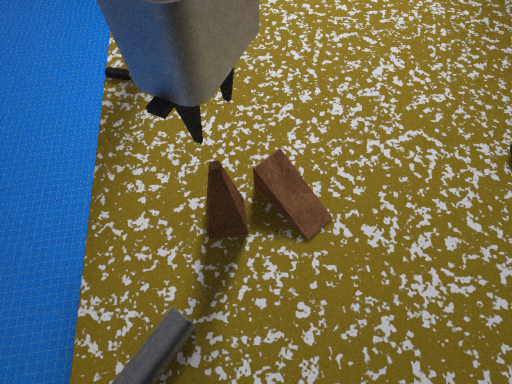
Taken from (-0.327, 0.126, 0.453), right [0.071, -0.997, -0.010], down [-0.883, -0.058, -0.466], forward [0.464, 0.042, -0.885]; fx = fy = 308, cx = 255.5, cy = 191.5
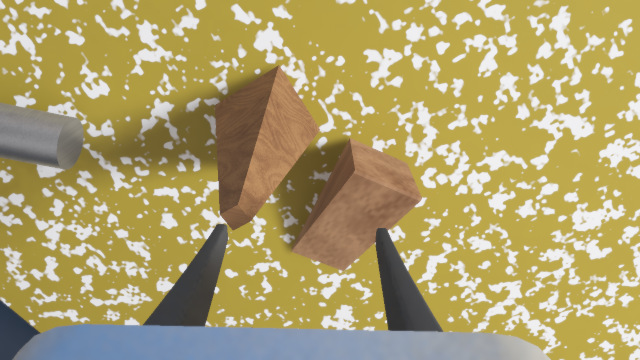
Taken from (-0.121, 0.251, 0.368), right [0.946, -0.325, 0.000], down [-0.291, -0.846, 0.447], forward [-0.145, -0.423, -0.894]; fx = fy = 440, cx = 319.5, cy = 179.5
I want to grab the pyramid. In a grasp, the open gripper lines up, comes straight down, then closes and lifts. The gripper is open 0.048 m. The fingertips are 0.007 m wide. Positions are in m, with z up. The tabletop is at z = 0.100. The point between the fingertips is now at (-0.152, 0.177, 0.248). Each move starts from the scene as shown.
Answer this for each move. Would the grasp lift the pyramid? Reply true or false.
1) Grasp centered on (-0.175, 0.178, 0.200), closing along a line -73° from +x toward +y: true
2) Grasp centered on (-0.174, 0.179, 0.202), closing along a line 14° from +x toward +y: true
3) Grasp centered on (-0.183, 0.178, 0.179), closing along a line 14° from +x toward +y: true
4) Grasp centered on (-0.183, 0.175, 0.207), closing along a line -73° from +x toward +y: true
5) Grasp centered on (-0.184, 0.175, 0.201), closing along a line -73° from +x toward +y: true
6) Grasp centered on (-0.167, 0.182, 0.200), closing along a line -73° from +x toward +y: false
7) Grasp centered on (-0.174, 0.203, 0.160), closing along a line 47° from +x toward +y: false
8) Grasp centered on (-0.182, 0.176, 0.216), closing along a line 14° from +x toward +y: true
